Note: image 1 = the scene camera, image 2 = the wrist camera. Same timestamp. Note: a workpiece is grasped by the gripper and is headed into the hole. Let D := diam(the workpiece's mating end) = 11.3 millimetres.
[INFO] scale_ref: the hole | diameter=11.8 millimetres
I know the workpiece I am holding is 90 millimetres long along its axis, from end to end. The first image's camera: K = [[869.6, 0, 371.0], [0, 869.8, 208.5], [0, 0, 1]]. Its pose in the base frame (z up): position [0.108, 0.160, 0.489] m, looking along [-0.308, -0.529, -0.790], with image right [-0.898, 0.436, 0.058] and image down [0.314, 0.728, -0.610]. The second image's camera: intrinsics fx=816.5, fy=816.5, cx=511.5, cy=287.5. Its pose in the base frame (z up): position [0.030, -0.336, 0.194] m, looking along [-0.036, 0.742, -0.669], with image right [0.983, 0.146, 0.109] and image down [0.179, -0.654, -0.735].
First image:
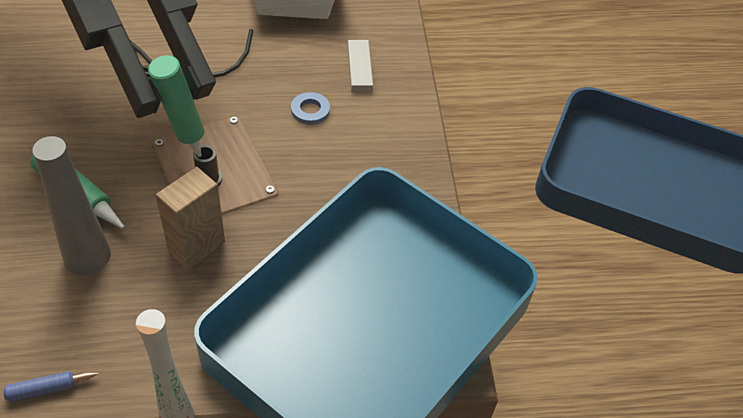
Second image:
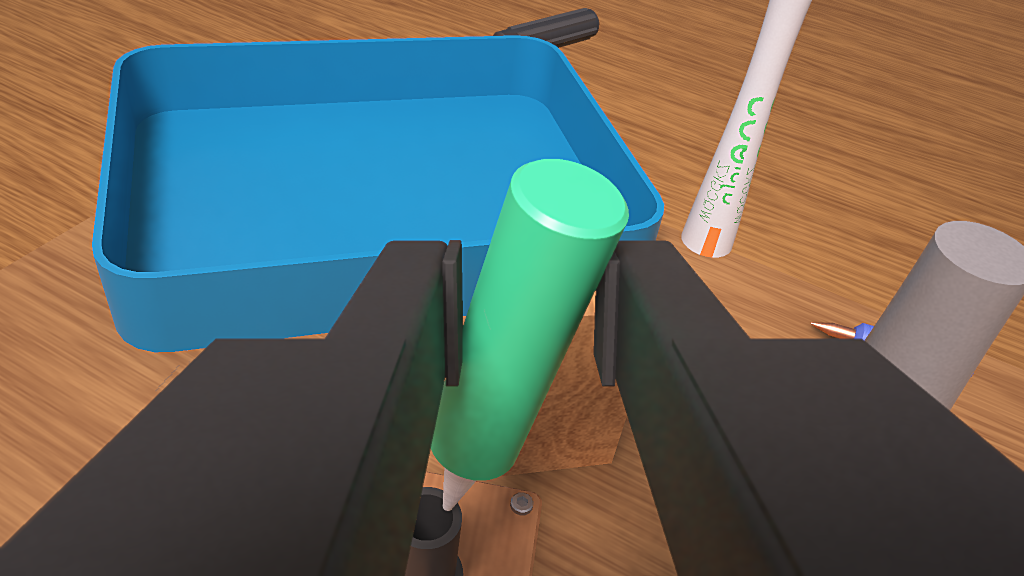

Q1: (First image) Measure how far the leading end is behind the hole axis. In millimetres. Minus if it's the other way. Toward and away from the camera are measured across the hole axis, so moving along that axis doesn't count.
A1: -3.3
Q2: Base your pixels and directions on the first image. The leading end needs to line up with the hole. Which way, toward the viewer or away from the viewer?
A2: Away
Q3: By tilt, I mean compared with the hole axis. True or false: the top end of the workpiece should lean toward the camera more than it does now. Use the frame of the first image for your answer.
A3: False
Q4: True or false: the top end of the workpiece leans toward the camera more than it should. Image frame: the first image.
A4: True
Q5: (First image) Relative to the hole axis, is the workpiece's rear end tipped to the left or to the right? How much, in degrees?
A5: Left, 9 degrees
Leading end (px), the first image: x=199, y=155
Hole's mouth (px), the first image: x=204, y=153
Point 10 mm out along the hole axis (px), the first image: x=203, y=143
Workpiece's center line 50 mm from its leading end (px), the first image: x=180, y=108
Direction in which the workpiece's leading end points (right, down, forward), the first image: [0.08, 0.54, 0.84]
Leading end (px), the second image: x=447, y=506
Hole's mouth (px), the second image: x=426, y=517
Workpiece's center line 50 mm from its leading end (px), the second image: x=504, y=362
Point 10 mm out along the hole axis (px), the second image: x=428, y=491
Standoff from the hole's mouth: 2.0 mm
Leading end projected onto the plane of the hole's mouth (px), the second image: x=447, y=511
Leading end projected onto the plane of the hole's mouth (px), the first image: x=200, y=157
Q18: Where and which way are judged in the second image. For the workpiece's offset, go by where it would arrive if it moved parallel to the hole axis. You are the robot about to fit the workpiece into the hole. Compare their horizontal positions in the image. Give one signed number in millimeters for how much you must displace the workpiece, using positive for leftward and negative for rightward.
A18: +4.4 mm
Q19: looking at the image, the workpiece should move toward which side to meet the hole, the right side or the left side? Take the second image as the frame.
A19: the left side
